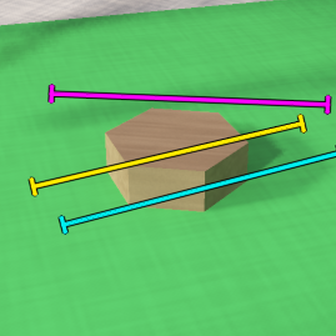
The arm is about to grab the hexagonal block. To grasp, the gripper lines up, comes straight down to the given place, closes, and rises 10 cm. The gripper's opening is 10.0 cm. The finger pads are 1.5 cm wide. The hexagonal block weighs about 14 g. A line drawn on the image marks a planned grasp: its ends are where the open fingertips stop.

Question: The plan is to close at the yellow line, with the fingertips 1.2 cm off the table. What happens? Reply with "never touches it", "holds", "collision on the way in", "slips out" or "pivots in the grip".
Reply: holds
